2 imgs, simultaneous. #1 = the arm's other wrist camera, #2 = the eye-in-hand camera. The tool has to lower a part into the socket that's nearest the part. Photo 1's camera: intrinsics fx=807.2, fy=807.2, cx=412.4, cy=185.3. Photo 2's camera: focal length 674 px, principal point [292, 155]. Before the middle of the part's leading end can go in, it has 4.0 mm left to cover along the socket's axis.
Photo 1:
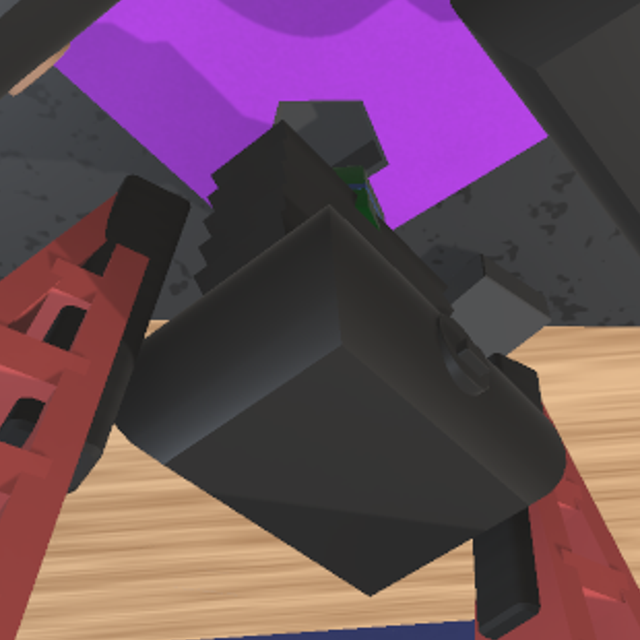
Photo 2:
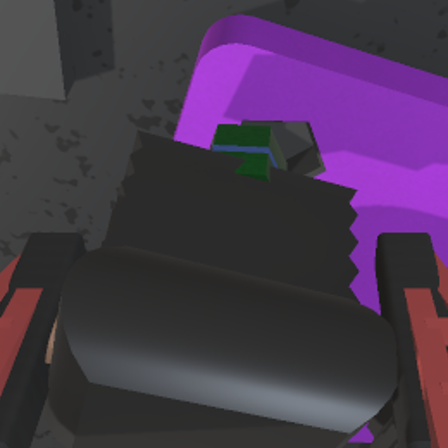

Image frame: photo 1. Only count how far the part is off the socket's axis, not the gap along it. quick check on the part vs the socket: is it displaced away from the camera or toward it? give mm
away from the camera, 6.3 mm
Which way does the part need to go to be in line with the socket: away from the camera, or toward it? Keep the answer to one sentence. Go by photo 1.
It needs to go toward the camera.
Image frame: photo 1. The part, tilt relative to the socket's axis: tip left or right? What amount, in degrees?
left, 5 degrees
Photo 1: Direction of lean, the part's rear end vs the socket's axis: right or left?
right
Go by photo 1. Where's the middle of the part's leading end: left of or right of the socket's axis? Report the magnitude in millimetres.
right, 2.1 mm
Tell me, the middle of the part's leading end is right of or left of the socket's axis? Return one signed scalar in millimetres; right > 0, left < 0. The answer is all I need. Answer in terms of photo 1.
2.1
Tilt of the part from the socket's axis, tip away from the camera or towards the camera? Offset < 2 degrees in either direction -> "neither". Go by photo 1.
away
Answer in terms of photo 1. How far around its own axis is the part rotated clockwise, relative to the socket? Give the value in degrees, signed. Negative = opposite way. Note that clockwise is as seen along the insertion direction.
0
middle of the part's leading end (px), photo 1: [334, 202]
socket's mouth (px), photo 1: [324, 148]
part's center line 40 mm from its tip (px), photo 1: [351, 416]
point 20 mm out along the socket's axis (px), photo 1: [314, 237]
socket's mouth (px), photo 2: [275, 156]
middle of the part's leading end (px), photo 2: [246, 149]
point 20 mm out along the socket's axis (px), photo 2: [271, 239]
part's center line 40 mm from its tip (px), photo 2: [213, 374]
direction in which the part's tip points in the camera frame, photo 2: [0.05, -0.71, 0.71]
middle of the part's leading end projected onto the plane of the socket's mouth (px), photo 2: [247, 135]
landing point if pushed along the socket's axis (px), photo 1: [335, 185]
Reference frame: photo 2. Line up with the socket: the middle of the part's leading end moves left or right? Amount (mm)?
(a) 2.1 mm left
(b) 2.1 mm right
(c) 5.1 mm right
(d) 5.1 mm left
c
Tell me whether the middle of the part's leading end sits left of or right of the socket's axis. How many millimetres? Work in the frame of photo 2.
left, 5.1 mm
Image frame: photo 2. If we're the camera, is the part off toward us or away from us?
toward us
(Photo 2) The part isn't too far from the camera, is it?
No, it isn't.
